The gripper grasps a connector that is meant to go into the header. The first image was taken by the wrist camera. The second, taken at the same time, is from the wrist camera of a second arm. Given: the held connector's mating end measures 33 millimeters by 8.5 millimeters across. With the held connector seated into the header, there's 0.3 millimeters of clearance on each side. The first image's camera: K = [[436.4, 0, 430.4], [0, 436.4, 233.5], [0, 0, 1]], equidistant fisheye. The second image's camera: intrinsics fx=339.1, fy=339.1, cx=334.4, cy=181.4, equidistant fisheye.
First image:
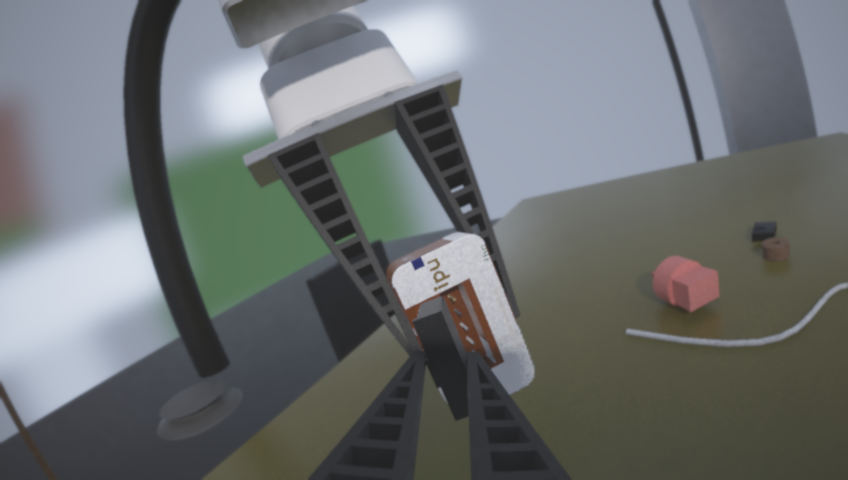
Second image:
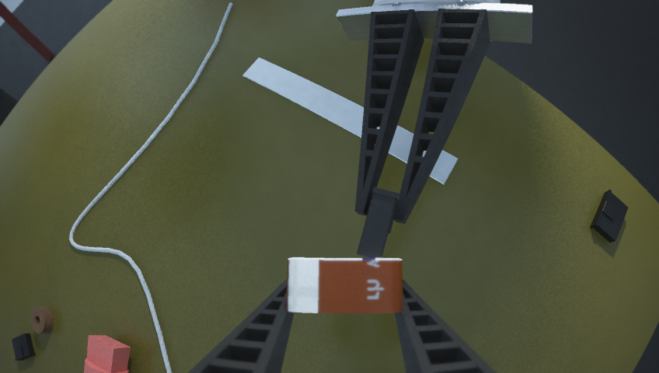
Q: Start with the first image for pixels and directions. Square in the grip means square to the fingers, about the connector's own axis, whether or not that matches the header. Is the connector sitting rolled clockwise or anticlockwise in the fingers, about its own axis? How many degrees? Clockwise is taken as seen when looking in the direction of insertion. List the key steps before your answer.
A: Across its leading end, its midline runs from (437,347) to (460,338)
Square in the fingers, that would run from (436,342) to (461,343)
So it's rolled about 23° anticlockwise
So: anticlockwise, 23 degrees

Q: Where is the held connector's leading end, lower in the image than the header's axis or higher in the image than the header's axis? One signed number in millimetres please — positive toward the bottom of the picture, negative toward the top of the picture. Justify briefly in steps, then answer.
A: Leading end at (449,343), header at (468,330)
Gap along the axis ≈ 2.2 mm
Pushed straight in, it lands at (447,341)
Its miss has a component of 9.5 px toward the bottom of the picture
Scale that way ≈ 2.73 px/mm
Offset = 9.5 / 2.73 = 3.5 mm
So: 3.5

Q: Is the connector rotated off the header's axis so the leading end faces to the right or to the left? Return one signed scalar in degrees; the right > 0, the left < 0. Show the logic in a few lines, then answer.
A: Leading end at (449,343)
20 mm back along its center line: (448,364)
If it were straight, that would be at (466,361)
The difference has a component of 17.3 px to the left
At about 3.22 px/mm, that's 17.3 / 3.22 = 5.4 mm
Its rear end leans asin(5.4 / 20) = 16° that way, so its leading end points to the right
So: 16

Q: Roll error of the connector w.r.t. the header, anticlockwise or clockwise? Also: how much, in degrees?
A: clockwise, 2 degrees

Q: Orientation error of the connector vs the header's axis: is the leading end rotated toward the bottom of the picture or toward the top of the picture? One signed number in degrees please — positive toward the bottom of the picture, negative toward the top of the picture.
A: -2

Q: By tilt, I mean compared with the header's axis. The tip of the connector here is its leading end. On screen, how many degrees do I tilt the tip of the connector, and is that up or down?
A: 2°, down
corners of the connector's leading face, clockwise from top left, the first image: (419,304), (442,295), (477,379), (454,387)
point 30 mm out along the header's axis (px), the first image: (500,356)
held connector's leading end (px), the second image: (367,257)
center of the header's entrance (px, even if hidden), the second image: (345,263)
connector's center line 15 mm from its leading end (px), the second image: (377,219)
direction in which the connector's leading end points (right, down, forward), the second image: [-0.27, 0.95, -0.19]
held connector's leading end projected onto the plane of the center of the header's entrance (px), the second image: (367,263)

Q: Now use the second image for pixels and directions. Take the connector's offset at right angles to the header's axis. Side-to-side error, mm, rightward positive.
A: 8.5 mm

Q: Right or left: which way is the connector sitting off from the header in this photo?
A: right
